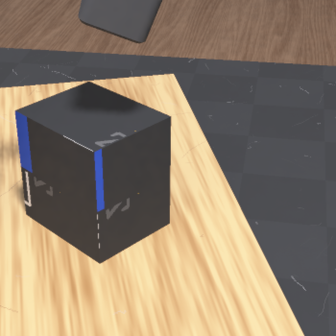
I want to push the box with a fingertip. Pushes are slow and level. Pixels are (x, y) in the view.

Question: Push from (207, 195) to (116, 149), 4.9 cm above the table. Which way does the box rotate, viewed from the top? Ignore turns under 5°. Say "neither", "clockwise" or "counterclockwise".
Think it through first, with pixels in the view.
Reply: In the view, it goes mostly left.
The center of mass is at (94, 168). Projected to the push's height, it's at (92, 137).
The push's line passes through the center of mass.
Pushing left, through the center of mass, slides it with almost no turn.
Answer: neither
